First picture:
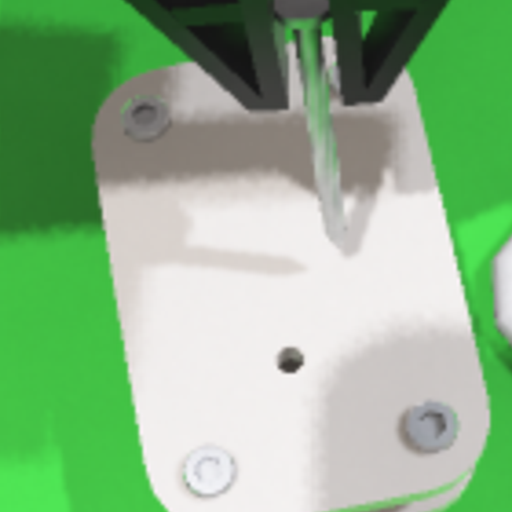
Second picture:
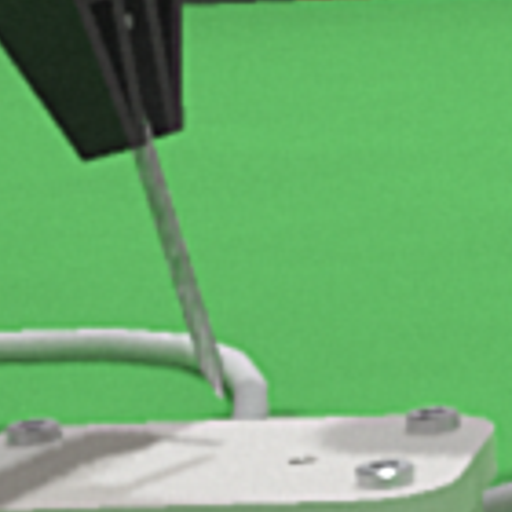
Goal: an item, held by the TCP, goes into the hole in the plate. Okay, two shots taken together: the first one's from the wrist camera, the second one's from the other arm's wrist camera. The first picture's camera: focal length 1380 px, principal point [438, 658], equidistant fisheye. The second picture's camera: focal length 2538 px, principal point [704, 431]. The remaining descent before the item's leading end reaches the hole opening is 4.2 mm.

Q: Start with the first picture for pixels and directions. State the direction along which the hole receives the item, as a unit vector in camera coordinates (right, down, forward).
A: [-0.06, 0.08, 1.00]
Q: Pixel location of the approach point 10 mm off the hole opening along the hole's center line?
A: [284, 324]
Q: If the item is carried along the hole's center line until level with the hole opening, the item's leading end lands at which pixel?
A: [338, 264]
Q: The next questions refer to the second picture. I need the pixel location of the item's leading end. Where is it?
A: [221, 397]
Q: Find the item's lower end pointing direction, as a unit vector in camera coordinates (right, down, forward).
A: [0.26, 0.94, 0.22]
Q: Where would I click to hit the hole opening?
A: [302, 460]
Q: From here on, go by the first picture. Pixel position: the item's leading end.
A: [337, 247]
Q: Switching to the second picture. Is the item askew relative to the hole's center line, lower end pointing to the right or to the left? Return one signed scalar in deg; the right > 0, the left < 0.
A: 12.0
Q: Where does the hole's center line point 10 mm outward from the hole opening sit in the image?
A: [292, 339]
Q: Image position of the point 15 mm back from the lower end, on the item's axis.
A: [167, 226]
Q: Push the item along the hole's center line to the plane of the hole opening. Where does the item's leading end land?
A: [226, 446]
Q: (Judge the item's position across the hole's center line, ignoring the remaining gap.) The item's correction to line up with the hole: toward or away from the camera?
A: Toward
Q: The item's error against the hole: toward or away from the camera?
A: Away
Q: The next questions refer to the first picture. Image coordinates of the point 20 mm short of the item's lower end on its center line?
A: [317, 107]
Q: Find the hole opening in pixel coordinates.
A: [289, 359]
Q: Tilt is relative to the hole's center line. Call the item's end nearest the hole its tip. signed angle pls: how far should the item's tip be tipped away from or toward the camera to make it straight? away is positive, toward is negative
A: +11.7°
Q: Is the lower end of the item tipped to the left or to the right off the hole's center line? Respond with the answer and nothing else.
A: right
